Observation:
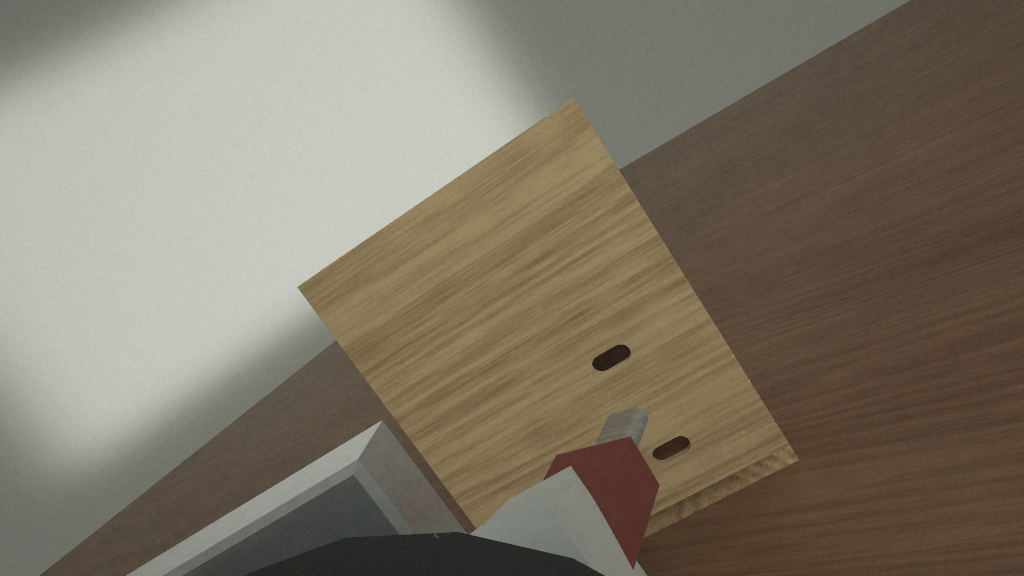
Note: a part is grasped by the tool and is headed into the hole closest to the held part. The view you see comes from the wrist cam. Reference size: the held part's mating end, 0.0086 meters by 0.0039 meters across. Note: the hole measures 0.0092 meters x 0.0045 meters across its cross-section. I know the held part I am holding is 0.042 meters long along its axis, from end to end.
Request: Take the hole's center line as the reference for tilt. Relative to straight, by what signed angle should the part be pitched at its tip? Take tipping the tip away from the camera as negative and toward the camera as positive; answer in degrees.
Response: -8°
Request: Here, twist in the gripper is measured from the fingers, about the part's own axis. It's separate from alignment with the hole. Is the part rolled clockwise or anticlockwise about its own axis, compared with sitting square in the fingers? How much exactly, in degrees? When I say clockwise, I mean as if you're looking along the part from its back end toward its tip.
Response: 3 degrees clockwise
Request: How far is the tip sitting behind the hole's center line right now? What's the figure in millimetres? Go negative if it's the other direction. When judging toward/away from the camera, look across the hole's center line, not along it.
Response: 4.6
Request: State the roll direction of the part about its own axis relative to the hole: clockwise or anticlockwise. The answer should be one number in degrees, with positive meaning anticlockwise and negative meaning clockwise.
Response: -3
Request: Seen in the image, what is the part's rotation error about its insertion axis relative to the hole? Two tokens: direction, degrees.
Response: clockwise 3
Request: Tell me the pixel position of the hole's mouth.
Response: (611, 359)
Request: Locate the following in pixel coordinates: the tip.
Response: (627, 418)
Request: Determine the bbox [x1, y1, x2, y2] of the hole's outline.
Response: [592, 344, 631, 373]
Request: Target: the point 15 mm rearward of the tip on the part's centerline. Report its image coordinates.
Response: (606, 468)
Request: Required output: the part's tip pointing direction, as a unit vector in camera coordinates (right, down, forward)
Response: [0.39, -0.42, 0.82]
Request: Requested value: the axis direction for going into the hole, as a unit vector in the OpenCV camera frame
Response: [0.09, -0.25, 0.96]
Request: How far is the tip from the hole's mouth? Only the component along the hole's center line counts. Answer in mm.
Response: 20.4 mm
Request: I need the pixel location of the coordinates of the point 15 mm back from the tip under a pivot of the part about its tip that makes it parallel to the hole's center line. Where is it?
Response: (635, 457)
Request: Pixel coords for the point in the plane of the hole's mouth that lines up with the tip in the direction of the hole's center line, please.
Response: (620, 377)
